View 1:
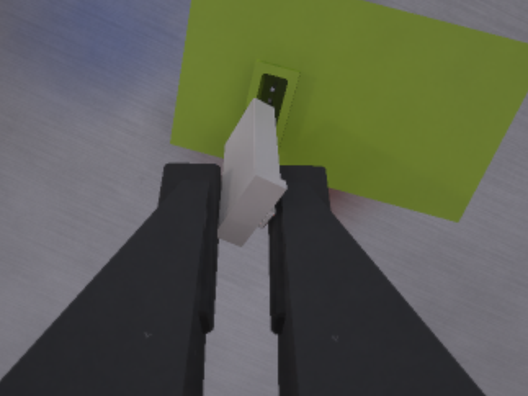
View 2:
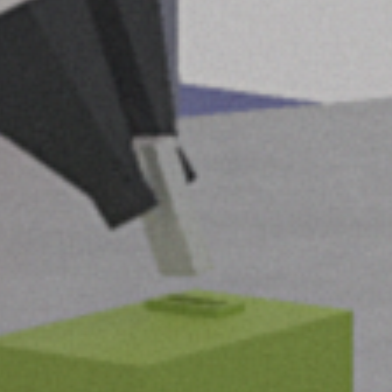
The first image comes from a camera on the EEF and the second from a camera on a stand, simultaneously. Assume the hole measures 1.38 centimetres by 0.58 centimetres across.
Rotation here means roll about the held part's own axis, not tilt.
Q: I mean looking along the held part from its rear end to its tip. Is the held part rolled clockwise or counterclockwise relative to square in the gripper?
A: Clockwise
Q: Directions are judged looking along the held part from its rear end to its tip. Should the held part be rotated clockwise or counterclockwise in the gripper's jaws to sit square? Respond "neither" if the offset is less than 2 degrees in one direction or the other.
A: Counterclockwise
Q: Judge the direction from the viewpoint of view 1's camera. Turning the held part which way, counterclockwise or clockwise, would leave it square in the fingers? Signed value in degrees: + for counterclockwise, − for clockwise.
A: 28
